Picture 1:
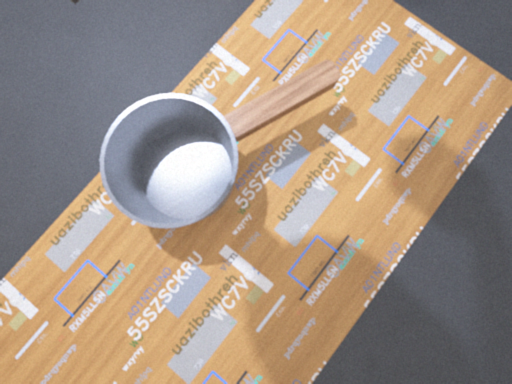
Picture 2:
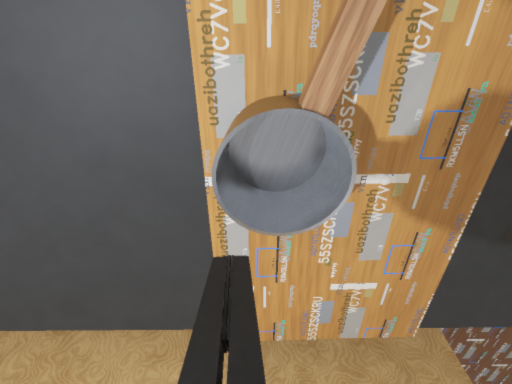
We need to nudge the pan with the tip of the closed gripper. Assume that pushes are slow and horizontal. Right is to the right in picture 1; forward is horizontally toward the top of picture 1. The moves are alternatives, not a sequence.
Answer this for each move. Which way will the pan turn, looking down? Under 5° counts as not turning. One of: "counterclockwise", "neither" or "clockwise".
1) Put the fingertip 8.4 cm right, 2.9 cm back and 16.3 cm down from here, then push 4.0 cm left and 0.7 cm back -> neither
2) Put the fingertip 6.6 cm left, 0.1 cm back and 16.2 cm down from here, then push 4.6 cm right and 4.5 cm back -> counterclockwise
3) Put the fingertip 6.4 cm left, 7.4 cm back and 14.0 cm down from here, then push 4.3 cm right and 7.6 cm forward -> clockwise
